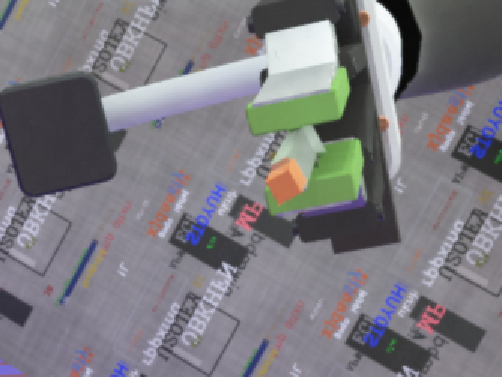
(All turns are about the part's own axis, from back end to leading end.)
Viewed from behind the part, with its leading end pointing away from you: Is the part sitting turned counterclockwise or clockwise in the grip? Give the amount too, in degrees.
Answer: 17° clockwise
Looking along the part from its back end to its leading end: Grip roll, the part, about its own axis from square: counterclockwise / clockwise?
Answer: clockwise
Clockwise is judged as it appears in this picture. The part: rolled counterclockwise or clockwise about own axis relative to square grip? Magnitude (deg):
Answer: 17° counterclockwise
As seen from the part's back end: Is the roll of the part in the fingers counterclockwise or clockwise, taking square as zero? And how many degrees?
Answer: 17° clockwise
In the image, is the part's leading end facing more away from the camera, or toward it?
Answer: toward
